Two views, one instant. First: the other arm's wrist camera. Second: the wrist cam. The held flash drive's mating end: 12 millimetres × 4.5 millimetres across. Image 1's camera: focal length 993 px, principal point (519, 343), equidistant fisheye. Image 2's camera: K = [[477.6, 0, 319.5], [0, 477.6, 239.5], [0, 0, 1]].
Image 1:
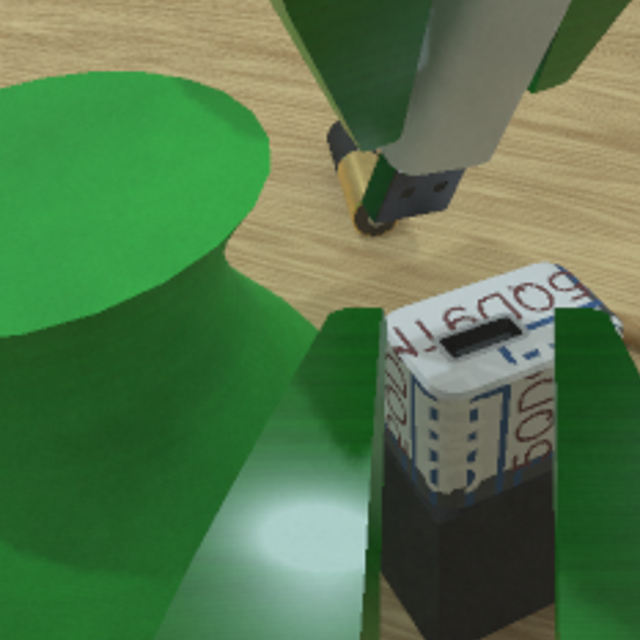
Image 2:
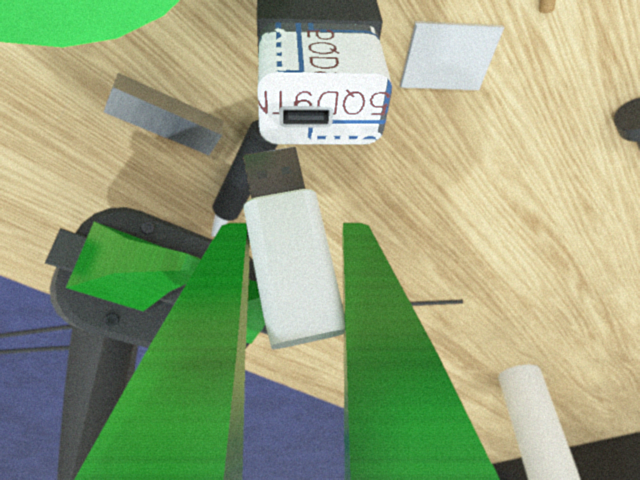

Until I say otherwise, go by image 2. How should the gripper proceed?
Swing the held flash drive's back end 9° left and 19° closer to the camera, pivoting on its leading end. Roll it 3° clockwise, as seen from its back end. Shift the held flash drive 9.3 mm right and 7.2 mm farther from the camera. Then push it straight in.

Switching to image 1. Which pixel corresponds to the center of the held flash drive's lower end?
(403, 206)

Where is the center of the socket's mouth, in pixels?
(481, 337)

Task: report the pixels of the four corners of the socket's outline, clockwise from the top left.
(437, 340), (507, 315), (524, 334), (453, 359)

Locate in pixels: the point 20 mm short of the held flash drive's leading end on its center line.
(450, 99)

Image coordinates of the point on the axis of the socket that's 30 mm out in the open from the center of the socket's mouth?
(490, 167)

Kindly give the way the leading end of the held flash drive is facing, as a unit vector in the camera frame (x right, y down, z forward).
[-0.37, 0.58, 0.73]

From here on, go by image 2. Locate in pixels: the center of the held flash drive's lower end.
(270, 155)

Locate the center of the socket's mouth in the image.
(306, 116)

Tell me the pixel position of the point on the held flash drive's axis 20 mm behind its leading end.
(287, 236)

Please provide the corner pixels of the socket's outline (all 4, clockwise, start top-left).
(283, 109), (329, 109), (328, 124), (283, 124)

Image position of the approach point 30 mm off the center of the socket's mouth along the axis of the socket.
(312, 198)

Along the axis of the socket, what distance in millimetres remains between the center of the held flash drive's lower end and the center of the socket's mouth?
22.7 mm

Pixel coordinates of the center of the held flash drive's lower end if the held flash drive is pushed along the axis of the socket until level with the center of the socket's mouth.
(269, 95)

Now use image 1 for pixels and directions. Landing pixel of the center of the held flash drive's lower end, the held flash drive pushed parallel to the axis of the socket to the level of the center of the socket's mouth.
(404, 330)

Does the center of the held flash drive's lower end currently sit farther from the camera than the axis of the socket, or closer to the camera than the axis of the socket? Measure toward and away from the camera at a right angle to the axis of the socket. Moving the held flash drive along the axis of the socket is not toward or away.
Farther

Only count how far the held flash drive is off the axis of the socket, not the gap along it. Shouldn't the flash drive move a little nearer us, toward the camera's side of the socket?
Yes
